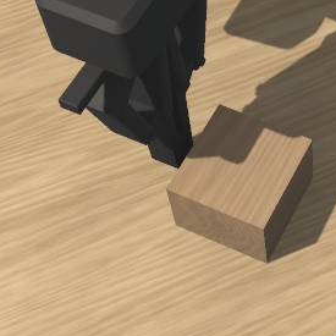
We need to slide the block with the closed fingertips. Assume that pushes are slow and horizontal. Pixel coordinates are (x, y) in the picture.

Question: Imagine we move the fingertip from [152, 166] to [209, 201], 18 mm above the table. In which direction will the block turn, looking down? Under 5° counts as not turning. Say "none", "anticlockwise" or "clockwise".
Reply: anticlockwise
